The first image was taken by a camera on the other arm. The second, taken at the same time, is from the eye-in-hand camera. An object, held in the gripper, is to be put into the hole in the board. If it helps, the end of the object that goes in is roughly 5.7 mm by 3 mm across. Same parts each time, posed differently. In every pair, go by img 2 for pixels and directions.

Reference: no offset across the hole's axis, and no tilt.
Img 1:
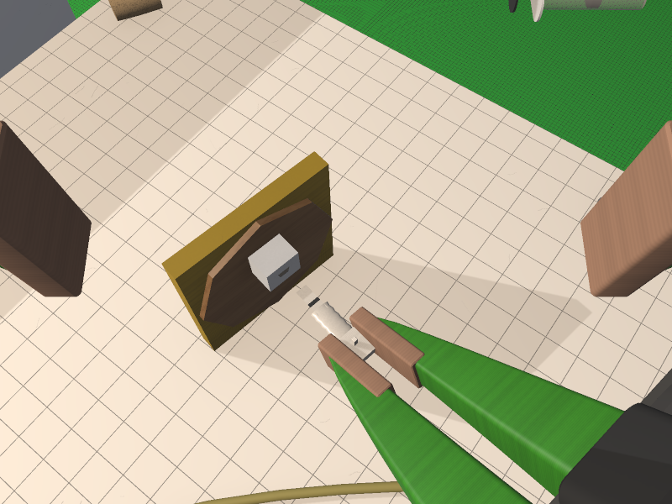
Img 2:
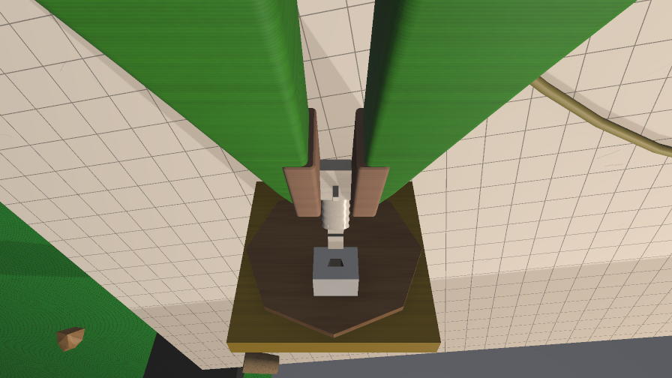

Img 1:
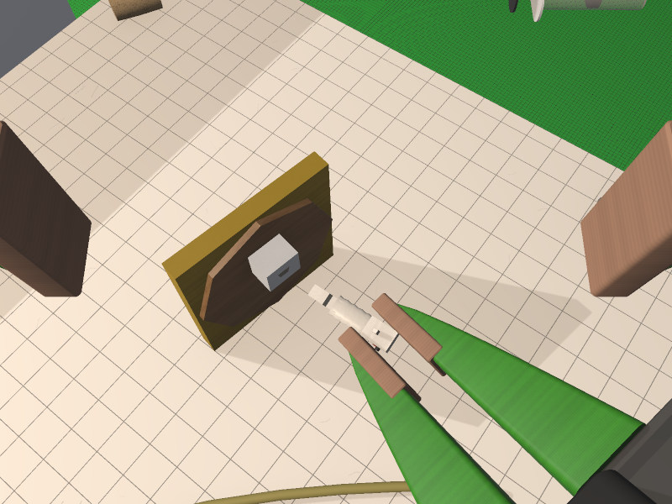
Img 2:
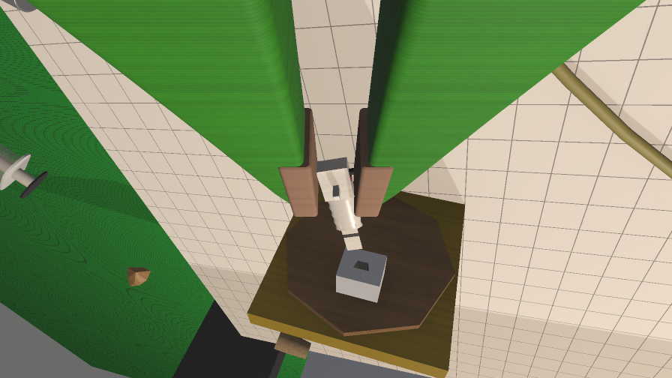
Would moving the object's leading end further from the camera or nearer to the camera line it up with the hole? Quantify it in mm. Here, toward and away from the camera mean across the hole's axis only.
further, 2.3 mm
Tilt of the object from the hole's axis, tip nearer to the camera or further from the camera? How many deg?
nearer, 0.5°
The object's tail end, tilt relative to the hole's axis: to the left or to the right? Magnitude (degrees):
left, 11.8°
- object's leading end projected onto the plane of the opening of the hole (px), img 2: [353, 269]
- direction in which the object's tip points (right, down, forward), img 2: [0.20, 0.69, 0.69]

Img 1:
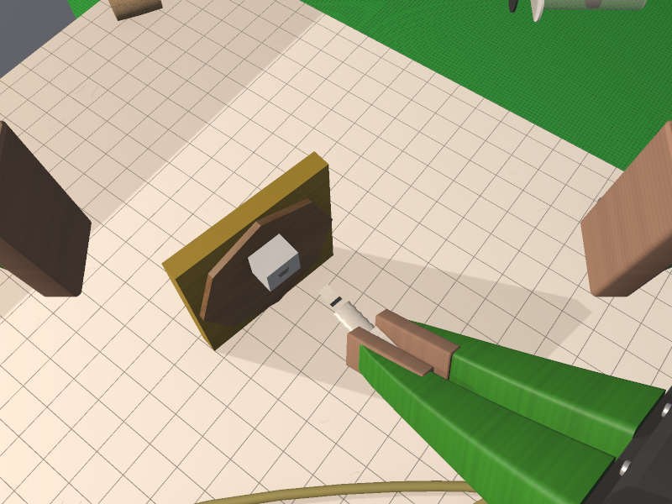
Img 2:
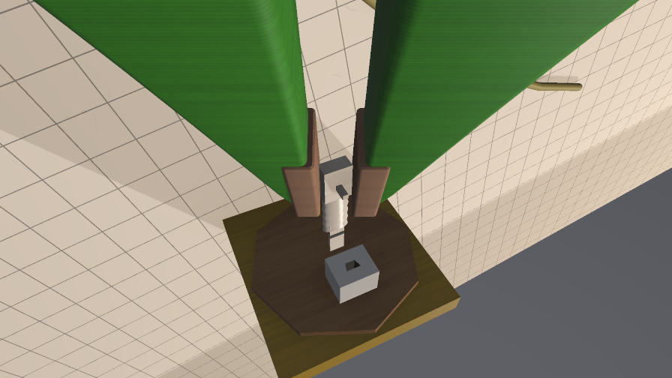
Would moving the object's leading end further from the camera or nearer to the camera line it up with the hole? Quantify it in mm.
further, 3.0 mm
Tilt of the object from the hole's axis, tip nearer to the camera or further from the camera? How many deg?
0.0°
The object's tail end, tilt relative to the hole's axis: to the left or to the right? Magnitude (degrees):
0.0°
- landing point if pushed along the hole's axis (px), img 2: [335, 270]
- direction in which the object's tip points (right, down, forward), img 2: [0.00, 0.68, 0.73]

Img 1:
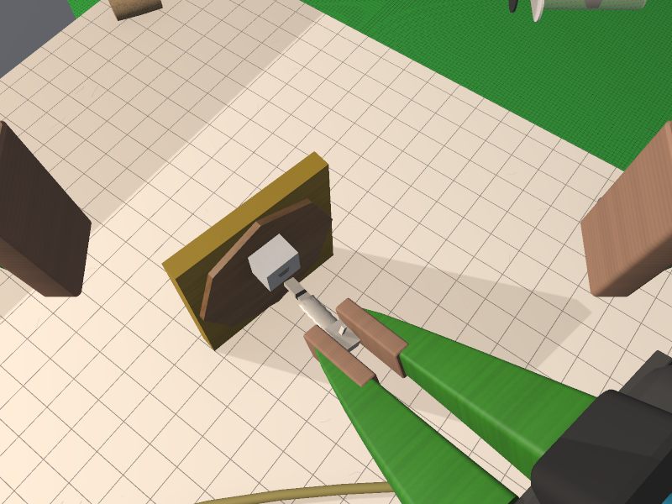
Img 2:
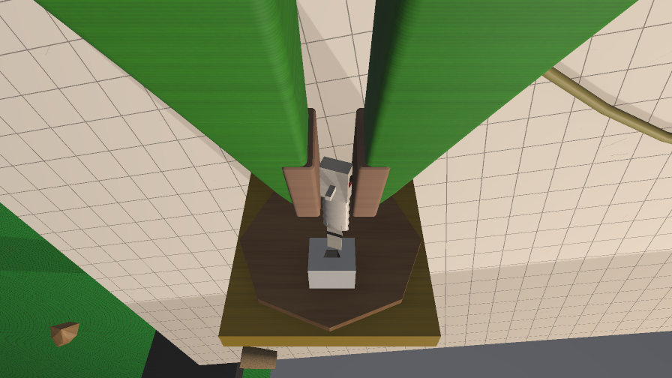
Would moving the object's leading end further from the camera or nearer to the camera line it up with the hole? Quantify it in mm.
nearer, 1.0 mm
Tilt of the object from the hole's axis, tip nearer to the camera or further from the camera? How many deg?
0.0°
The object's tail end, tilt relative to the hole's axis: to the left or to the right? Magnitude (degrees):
0.0°
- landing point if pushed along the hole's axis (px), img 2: [335, 251]
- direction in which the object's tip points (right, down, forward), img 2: [0.00, 0.68, 0.73]

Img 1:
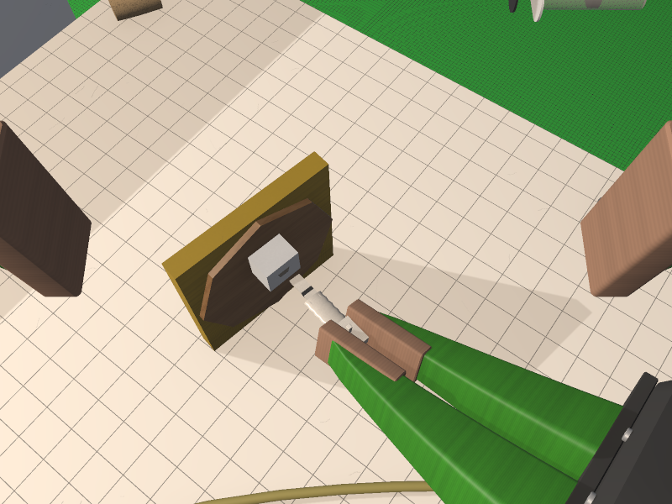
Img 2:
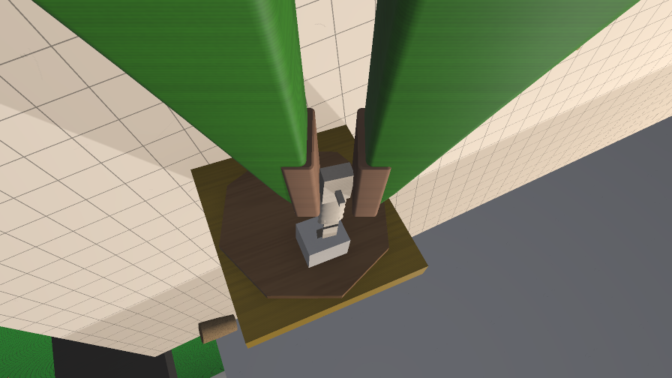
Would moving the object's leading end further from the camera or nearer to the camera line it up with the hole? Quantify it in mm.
further, 3.9 mm
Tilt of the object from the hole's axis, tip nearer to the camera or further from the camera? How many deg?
nearer, 0.2°
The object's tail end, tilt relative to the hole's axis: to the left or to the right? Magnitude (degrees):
left, 0.1°
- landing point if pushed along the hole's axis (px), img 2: [327, 241]
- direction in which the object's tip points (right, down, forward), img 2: [-0.08, 0.53, 0.84]
